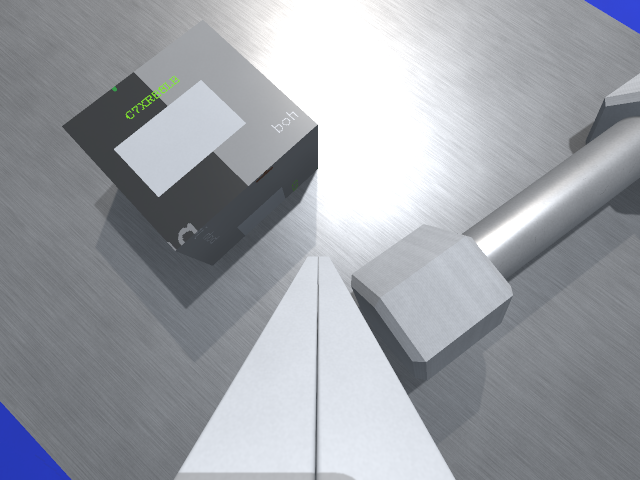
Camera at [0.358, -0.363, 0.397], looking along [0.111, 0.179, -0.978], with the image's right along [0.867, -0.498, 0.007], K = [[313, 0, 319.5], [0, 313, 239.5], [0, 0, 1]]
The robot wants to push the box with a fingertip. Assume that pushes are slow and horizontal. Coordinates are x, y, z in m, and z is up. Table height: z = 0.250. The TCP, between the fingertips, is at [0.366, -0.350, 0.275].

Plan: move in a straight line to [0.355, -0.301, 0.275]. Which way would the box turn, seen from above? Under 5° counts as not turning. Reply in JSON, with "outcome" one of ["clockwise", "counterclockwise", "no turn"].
{"outcome": "no turn"}

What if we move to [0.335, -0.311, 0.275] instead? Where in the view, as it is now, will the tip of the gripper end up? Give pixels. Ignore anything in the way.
[203, 221]

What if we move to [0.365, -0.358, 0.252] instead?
[324, 290]

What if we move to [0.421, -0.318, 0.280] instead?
[396, 133]

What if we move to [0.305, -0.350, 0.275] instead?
[174, 351]

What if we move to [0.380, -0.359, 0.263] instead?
[357, 274]
